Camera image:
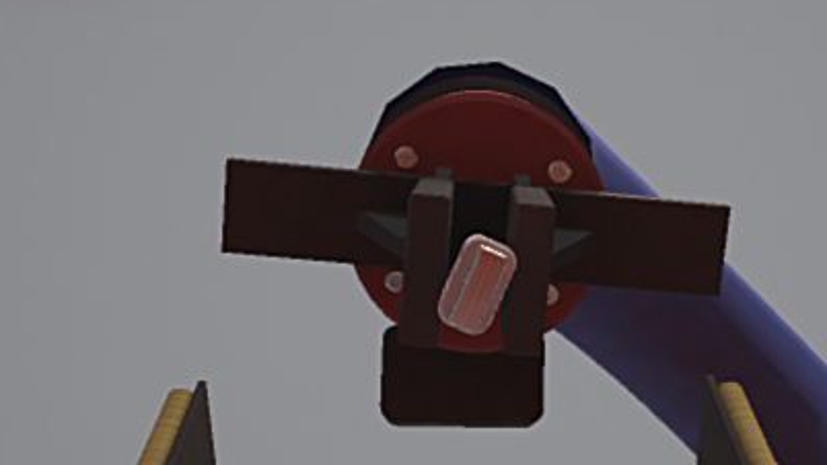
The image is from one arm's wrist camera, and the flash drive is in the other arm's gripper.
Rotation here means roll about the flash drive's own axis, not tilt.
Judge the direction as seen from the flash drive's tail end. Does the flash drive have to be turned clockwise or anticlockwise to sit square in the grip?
clockwise
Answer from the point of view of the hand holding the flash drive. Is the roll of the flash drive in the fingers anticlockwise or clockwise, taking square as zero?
anticlockwise
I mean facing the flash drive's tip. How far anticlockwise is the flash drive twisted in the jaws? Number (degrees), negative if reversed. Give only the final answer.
-19
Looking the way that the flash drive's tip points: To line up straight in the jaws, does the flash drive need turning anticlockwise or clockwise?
clockwise
